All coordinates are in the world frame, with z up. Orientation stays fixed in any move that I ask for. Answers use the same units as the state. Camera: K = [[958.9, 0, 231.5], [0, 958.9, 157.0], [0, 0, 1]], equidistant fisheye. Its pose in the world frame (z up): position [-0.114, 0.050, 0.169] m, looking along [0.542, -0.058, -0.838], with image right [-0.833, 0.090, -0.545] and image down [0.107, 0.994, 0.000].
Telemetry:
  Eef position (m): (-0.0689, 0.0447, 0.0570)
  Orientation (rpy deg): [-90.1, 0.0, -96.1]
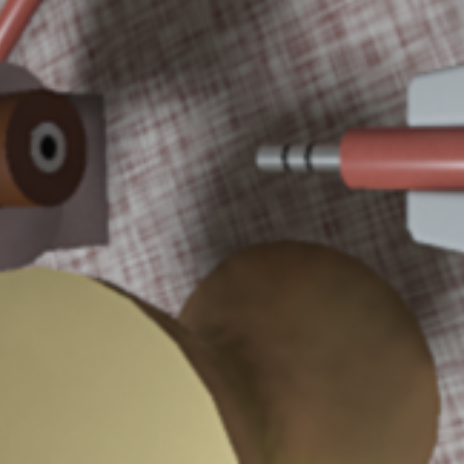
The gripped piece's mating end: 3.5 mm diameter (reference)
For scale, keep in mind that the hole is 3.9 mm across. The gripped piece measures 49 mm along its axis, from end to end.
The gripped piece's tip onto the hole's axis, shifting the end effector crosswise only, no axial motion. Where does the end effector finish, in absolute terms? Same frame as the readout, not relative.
(-0.0691, 0.0418, 0.0671)
